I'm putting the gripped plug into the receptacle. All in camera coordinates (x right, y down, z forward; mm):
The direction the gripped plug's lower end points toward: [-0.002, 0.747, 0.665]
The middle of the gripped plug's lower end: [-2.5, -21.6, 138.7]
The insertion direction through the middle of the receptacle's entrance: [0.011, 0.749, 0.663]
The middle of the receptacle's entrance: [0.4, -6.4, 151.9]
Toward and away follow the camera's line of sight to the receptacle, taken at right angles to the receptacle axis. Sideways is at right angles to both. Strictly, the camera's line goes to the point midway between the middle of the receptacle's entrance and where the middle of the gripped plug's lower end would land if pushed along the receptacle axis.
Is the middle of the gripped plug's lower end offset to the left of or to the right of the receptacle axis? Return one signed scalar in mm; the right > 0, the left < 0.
-2.7
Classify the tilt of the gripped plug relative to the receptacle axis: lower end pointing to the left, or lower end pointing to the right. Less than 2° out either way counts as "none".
none
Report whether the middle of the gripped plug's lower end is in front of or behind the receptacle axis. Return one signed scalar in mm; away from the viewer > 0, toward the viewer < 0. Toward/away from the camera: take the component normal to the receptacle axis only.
0.3
